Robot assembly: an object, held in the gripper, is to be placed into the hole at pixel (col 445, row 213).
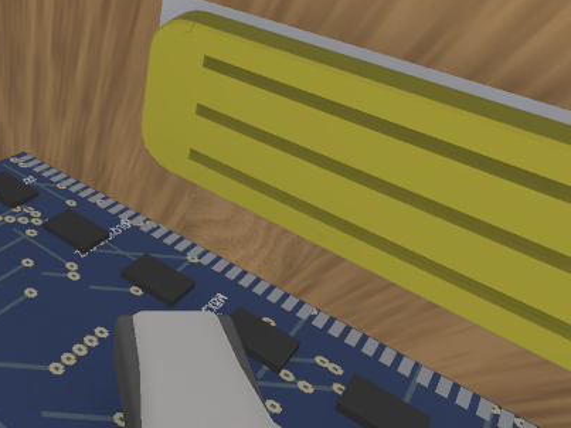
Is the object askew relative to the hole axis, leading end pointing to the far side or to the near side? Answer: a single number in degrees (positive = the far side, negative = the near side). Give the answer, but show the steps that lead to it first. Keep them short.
If it were straight, the object would be seen about 44° from end-on
It's seen about 35° from end-on
Its back end leans 44 - 35 = 9° to the near side, so its leading end points to the far side
So: 9
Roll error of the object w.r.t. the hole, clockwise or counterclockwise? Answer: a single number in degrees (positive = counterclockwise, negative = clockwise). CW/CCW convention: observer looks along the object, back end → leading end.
1
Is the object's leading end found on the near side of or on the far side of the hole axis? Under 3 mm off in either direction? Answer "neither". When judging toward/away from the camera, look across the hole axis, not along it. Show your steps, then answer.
Leading end at (275, 290), hole at (445, 213)
Gap along the axis ≈ 43.3 mm
Pushed straight in, it lands at (376, 160)
Its miss has a component of 10.4 px to the near side
Scale that way ≈ 4.78 px/mm
Offset = 10.4 / 4.78 = 2.2 mm
So: neither
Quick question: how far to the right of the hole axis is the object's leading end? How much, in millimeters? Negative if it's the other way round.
-12.9
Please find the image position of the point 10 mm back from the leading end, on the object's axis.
(245, 323)
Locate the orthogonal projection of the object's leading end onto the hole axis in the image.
(361, 369)
